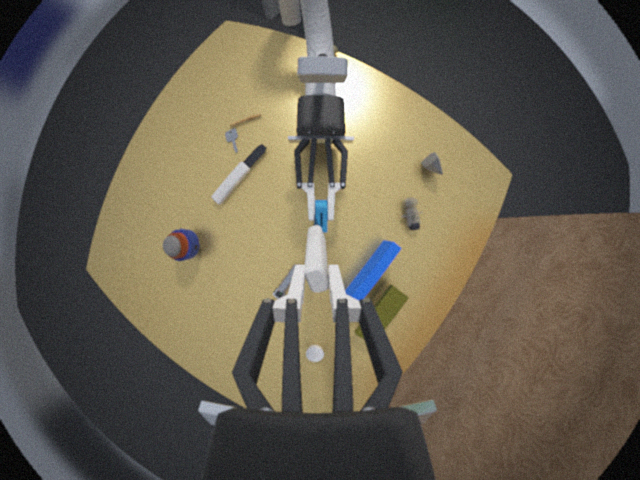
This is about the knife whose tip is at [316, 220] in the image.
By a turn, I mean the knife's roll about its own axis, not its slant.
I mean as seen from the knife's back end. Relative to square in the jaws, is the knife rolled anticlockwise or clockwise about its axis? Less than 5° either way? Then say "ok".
anticlockwise

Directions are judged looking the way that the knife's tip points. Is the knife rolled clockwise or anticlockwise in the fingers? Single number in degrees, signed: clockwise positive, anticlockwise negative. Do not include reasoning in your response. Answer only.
-18

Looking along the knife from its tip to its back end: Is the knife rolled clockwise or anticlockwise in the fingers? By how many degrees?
clockwise, 18°
